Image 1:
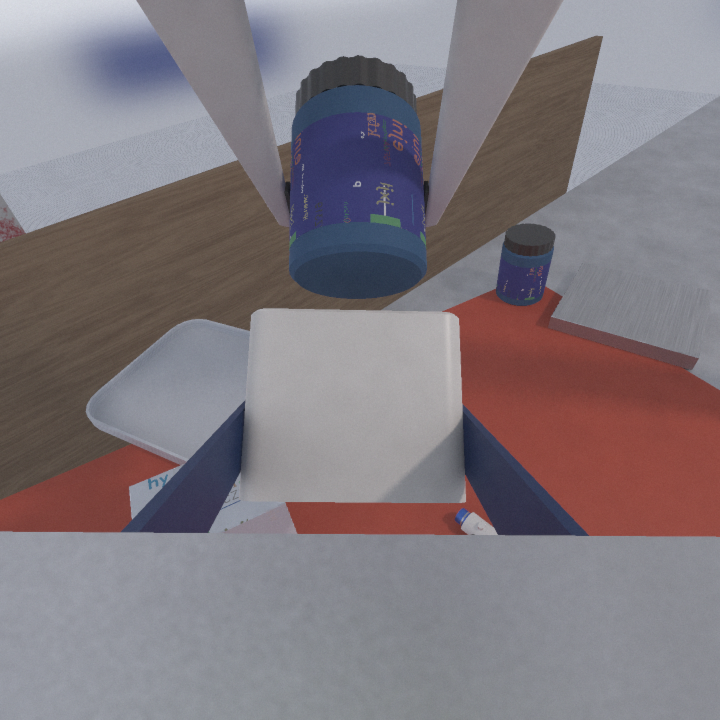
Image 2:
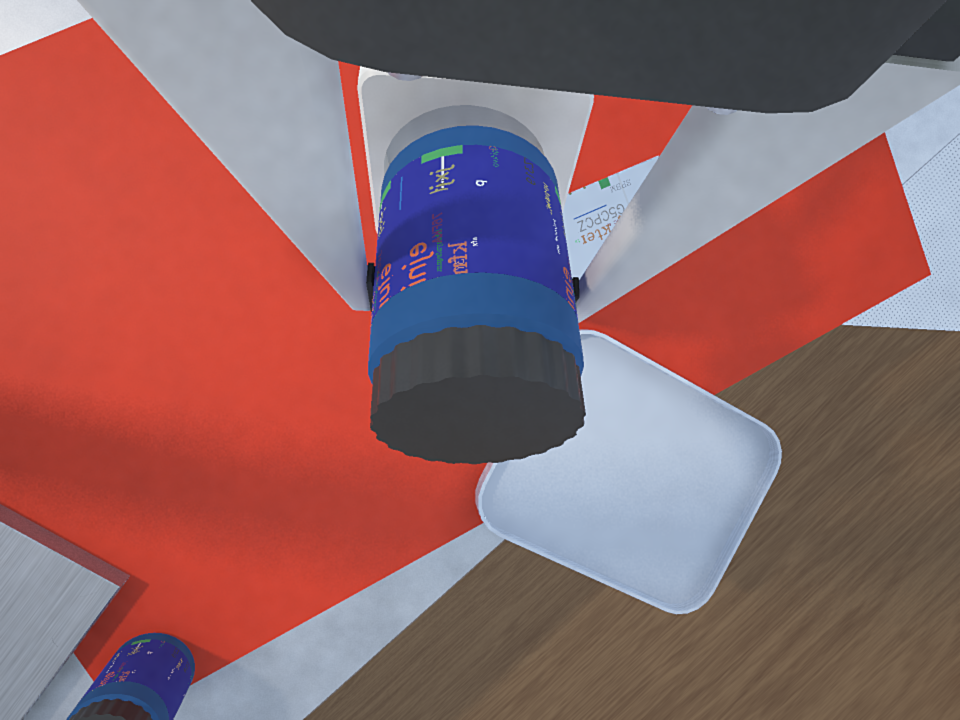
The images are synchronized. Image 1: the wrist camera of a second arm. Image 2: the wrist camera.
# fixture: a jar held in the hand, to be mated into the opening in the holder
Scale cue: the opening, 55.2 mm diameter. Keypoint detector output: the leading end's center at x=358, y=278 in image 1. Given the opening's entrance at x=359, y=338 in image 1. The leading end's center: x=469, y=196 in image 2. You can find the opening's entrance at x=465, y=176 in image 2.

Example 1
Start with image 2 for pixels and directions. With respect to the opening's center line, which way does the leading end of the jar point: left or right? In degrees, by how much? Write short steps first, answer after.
Leading end at x=469, y=196
50 mm back along its center line: x=474, y=334
If it were straight, that would be at x=469, y=336
The difference has a component of 5.1 px right
At about 3.83 px/mm, that's 5.1 / 3.83 = 1.3 mm
Its rear end leans asin(1.3 / 50) = 1° that way, so its leading end points left
Answer: left, 1°
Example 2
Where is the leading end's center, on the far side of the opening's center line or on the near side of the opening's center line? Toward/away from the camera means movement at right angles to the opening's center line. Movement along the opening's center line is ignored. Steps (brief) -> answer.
Image 2: leading end at x=469, y=196, opening at x=465, y=176
Image 1: leading end at x=358, y=278, opening at x=359, y=338
Let g be the gap along the axis, d the offset away from image 2's camera, and s the offset to the right in image 2
s ≈ 1.4 mm
In image 2 it looks 5.9 mm out along the axis: 0.68 g + 0.73 d = 5.9
In image 1 it looks 23.3 mm out along the axis: 0.97 g - 0.26 d + 0.02 s = 23.3
Solving: g = 20.9 mm, d = -11.4 mm
Answer: near side
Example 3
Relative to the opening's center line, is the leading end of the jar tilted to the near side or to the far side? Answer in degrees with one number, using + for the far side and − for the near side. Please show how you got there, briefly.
If it were straight, the jar would be seen about 45° from end-on
It's seen about 43° from end-on
Its rear end leans 45 - 43 = 2° to the near side, so its leading end points to the far side
Answer: 2
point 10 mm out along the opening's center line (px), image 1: x=359, y=315
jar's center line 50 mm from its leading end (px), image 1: x=356, y=163
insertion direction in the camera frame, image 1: [-0.01, 0.98, -0.21]
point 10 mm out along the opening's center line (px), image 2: x=465, y=197
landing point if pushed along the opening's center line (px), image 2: x=470, y=148
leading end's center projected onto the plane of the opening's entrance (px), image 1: x=357, y=330
